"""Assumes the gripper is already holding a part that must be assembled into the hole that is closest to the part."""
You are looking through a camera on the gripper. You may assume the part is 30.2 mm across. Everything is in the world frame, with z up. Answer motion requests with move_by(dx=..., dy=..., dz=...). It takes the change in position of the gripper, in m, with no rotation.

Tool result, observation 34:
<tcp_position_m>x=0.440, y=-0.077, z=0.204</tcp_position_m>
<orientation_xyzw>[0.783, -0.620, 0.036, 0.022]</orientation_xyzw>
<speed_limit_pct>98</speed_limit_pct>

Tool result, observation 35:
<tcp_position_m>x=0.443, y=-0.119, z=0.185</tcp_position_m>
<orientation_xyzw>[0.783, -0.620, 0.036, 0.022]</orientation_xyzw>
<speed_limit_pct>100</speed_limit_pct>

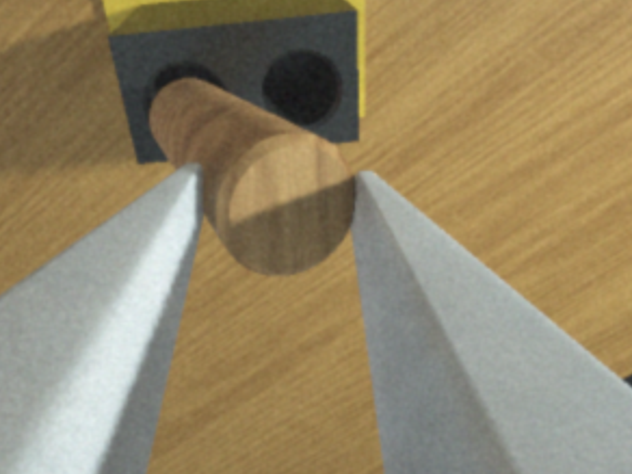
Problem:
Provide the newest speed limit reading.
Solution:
100%

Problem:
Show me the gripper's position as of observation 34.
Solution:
x=0.440, y=-0.077, z=0.204

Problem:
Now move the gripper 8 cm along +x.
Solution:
move_by(dx=0.080, dy=0.000, dz=0.000)
